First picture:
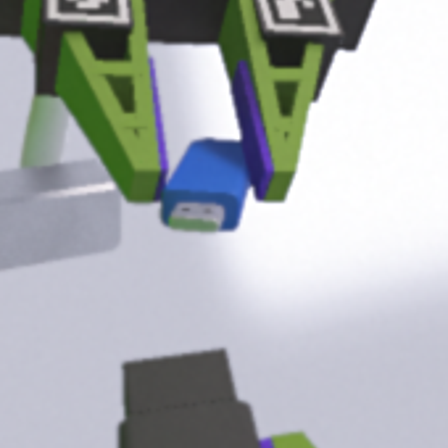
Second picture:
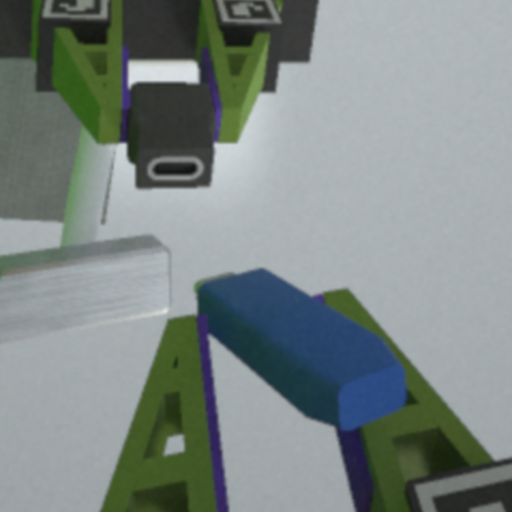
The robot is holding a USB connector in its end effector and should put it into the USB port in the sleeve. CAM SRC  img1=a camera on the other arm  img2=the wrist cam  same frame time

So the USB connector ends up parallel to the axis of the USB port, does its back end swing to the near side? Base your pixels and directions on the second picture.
No
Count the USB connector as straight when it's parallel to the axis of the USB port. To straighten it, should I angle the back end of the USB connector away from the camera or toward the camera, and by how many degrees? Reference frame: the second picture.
Away from the camera, 22 degrees
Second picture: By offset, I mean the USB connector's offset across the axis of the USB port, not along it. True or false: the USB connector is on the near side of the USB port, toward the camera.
False
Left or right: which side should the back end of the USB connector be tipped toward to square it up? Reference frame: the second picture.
Left
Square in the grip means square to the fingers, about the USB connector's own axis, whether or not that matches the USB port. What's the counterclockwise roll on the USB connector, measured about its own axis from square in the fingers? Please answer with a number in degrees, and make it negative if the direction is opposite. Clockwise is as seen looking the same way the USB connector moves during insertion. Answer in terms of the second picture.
-3
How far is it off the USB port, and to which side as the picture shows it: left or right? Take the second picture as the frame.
4.2 mm to the right
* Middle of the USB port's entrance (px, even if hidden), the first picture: (174, 376)
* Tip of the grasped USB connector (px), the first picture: (193, 224)
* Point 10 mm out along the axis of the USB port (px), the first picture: (165, 320)
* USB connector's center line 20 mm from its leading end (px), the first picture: (209, 187)
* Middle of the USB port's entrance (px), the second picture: (175, 168)
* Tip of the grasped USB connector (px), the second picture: (214, 282)
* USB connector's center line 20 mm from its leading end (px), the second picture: (271, 324)
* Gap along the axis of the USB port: 20.8 mm
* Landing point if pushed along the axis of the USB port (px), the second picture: (202, 203)
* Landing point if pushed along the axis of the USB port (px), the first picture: (217, 331)
